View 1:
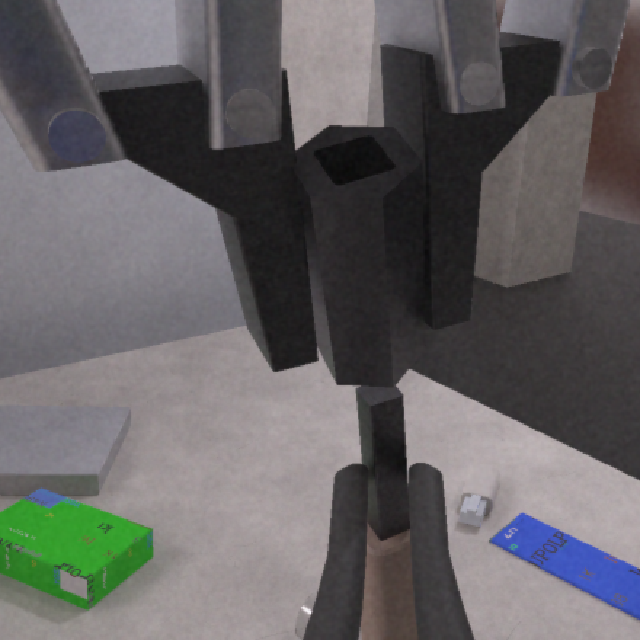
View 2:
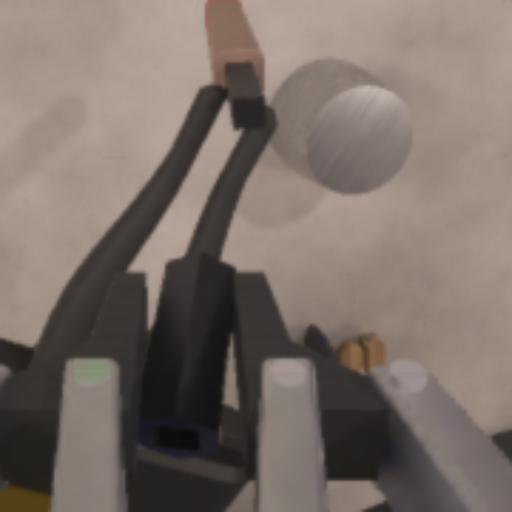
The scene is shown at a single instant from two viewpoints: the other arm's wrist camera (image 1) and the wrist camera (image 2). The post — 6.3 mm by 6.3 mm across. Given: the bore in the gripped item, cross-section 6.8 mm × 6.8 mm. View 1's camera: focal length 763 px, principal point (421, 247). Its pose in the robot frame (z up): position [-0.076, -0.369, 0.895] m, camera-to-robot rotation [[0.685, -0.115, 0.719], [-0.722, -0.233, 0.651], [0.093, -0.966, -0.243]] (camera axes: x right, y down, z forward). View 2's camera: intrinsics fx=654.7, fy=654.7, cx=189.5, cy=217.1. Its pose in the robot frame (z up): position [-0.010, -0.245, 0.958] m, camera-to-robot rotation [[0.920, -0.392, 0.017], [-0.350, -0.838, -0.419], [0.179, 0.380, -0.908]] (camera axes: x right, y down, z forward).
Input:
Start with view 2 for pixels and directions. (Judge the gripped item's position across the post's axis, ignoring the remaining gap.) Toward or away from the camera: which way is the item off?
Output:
Away from the camera
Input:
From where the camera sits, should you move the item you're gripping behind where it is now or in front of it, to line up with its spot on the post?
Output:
In front
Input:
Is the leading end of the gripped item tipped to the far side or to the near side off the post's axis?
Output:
Near side
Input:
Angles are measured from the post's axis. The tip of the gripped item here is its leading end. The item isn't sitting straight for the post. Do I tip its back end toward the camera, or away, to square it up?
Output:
Toward
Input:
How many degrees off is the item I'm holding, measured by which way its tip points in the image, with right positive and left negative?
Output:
10°
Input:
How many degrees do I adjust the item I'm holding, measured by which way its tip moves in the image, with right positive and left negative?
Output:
-10°
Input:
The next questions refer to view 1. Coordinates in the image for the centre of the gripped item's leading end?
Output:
(370, 349)
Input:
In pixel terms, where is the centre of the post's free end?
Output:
(379, 391)
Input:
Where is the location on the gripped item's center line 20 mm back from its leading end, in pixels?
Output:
(360, 235)
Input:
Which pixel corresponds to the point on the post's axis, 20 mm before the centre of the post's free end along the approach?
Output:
(371, 285)
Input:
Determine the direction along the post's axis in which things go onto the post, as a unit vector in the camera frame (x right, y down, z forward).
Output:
[0.04, 0.93, 0.38]
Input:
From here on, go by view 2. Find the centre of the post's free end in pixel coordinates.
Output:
(249, 113)
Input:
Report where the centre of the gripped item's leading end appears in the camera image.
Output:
(201, 276)
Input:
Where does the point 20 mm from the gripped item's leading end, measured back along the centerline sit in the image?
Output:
(186, 375)
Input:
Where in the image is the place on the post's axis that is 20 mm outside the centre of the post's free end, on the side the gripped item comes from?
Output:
(259, 150)
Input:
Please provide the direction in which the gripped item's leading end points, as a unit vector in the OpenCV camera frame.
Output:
[0.13, -0.71, 0.69]
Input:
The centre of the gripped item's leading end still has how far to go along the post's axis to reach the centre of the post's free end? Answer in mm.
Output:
22.2 mm
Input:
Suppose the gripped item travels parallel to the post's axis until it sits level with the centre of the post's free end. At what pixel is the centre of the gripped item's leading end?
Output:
(199, 219)
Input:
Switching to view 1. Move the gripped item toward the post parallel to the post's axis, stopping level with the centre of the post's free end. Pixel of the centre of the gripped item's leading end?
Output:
(381, 487)
